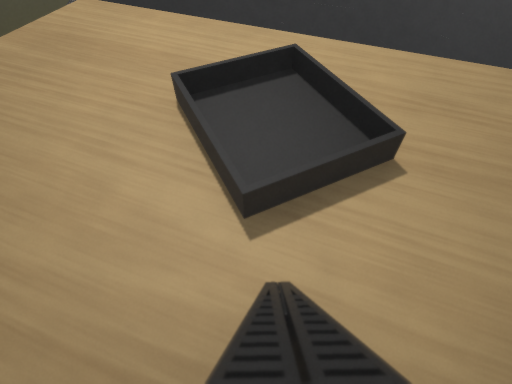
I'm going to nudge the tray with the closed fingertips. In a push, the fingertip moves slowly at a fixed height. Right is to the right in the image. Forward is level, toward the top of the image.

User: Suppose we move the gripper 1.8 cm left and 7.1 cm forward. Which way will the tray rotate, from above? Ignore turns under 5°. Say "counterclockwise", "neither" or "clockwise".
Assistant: clockwise

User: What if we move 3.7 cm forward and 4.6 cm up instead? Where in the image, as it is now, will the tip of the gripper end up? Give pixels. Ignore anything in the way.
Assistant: (280, 152)

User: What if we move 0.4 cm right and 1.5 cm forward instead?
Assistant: (284, 260)

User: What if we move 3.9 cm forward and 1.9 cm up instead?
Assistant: (276, 193)

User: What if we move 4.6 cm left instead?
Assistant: (167, 293)

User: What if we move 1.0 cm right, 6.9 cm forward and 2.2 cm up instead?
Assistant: (294, 143)
